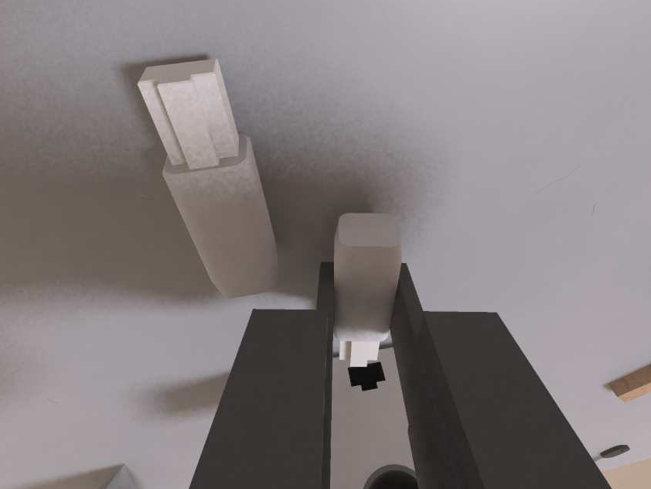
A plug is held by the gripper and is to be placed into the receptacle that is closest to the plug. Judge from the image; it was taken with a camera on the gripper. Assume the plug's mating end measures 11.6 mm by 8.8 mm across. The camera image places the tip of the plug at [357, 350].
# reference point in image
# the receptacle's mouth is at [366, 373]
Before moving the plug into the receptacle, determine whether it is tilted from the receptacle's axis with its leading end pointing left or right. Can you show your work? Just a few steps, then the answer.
Leading end at [357, 350]
50 mm back along its center line: [368, 232]
If it were straight, that would be at [358, 236]
The difference has a component of 10.6 px right
At about 4.43 px/mm, that's 10.6 / 4.43 = 2.4 mm
Its back end leans asin(2.4 / 50) = 3° that way, so its leading end points left
=> left
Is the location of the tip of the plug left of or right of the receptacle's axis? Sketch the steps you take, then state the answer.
Leading end at [357, 350], receptacle at [366, 373]
Gap along the axis ≈ 18.2 mm
Pushed straight in, it lands at [357, 377]
Its miss has a component of 8.6 px left
Scale that way ≈ 2.87 px/mm
Offset = 8.6 / 2.87 = 3.0 mm
=> left
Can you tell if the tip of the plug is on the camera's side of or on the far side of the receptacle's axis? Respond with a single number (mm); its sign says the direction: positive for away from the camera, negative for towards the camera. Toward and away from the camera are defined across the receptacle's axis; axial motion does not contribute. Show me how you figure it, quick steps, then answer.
Leading end at [357, 350], receptacle at [366, 373]
Gap along the axis ≈ 18.2 mm
Pushed straight in, it lands at [357, 377]
Its miss has a component of 4.4 px towards the camera
Scale that way ≈ 2.75 px/mm
Offset = 4.4 / 2.75 = 1.6 mm
=> -1.6
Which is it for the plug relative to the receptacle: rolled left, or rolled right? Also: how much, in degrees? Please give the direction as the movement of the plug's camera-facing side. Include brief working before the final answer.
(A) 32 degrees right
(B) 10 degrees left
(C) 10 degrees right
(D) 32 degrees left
Across its leading end, its midline runs from [339, 350] to [376, 351]
Matched to the receptacle, that would run from [339, 353] to [375, 348]
So it's rolled about 10° left
=> B
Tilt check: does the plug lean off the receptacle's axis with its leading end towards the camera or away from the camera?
towards
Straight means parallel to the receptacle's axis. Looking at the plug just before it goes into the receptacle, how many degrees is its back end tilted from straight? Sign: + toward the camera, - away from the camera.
-2°
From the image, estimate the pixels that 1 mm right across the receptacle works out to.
2.9
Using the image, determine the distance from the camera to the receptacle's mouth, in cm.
14.2 cm
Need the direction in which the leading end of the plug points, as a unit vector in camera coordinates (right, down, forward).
[-0.02, 0.75, 0.66]
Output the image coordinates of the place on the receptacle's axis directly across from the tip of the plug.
[367, 346]
